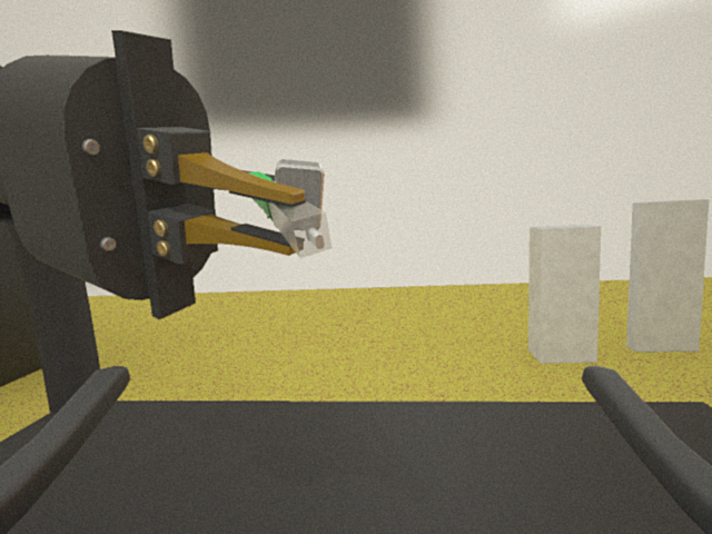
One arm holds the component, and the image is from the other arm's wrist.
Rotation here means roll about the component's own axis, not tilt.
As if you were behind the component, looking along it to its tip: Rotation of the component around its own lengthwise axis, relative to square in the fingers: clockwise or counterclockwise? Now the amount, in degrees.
Clockwise, 13°
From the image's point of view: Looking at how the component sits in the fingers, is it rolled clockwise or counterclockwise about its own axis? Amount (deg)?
Counterclockwise, 13°
